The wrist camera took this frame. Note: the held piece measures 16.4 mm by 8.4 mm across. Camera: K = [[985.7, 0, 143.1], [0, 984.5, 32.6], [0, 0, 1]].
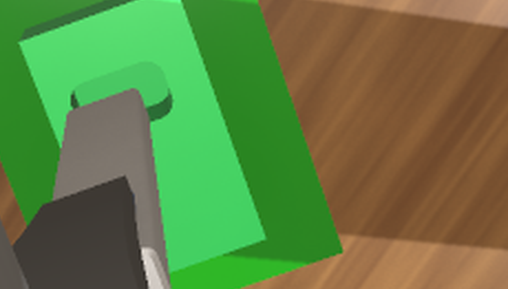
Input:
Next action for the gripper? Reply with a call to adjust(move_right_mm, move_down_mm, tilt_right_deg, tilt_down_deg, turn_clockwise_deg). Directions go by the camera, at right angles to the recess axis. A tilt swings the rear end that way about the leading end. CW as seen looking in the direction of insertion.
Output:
adjust(3.0, -0.8, 0, 0, 0)
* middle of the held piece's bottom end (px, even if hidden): (107, 116)
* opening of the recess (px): (121, 100)
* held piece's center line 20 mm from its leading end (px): (107, 144)
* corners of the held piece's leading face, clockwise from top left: (69, 113), (135, 89), (146, 119), (80, 142)
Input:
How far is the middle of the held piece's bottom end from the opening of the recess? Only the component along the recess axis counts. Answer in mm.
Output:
Hard to tell from nearly end-on: roughly 0 to 19 mm. A side view would help.
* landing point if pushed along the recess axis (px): (108, 104)
